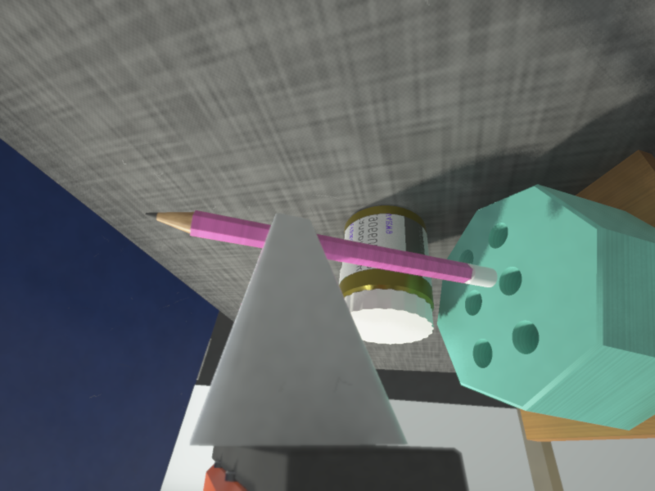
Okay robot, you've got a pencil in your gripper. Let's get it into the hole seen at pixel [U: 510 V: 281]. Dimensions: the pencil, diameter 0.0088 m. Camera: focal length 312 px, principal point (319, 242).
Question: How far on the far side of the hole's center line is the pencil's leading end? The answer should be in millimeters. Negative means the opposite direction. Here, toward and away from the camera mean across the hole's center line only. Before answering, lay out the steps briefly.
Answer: Leading end at (491, 277), hole at (510, 281)
Gap along the axis ≈ 18.1 mm
Pushed straight in, it lands at (525, 286)
Its miss has a component of 16.9 px nearer to the camera
Scale that way ≈ 1.64 px/mm
Offset = 16.9 / 1.64 = 10.3 mm
Final answer: -10.3
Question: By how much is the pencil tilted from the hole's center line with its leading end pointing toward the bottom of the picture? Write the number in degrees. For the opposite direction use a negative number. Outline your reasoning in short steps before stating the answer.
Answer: Leading end at (491, 277)
50 mm back along its center line: (393, 259)
If it were straight, that would be at (387, 251)
The difference has a component of 6.1 px toward the bottom of the picture
At about 2.4 px/mm, that's 6.1 / 2.4 = 2.5 mm
Its rear end leans asin(2.5 / 50) = 3° that way, so its leading end points toward the top of the picture
Final answer: -3
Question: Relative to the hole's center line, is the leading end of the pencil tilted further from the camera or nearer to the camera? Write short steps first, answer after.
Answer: Leading end at (491, 277)
50 mm back along its center line: (393, 259)
If it were straight, that would be at (387, 251)
The difference has a component of 6.6 px nearer to the camera
At about 0.88 px/mm, that's 6.6 / 0.88 = 7.5 mm
Its rear end leans asin(7.5 / 50) = 9° that way, so its leading end points further from the camera
Final answer: further
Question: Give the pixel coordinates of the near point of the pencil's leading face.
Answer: (497, 279)
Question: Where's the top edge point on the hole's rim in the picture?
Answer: (513, 266)
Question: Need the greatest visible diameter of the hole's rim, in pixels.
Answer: 29
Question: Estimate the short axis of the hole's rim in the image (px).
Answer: 22
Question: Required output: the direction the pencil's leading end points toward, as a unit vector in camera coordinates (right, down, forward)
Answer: [0.94, 0.18, 0.28]
